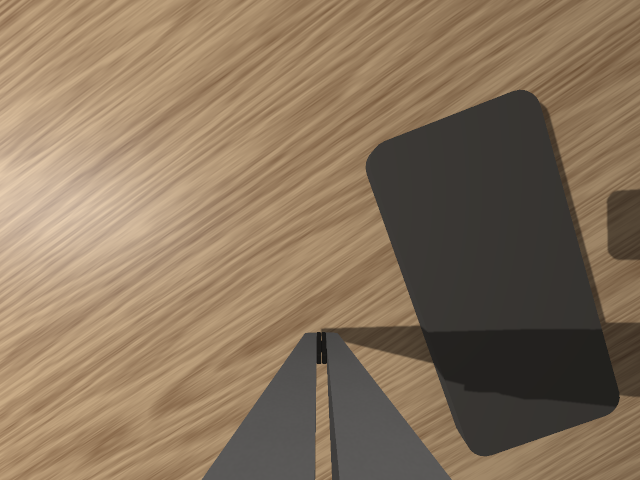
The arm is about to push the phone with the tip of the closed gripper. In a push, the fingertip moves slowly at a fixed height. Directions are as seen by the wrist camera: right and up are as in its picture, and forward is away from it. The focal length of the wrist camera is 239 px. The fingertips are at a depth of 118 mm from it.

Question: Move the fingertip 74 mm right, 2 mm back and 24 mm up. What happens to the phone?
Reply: It slides along with almost no turn.

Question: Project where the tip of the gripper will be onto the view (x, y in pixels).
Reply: (474, 288)

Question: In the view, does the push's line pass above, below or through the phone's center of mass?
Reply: Through it
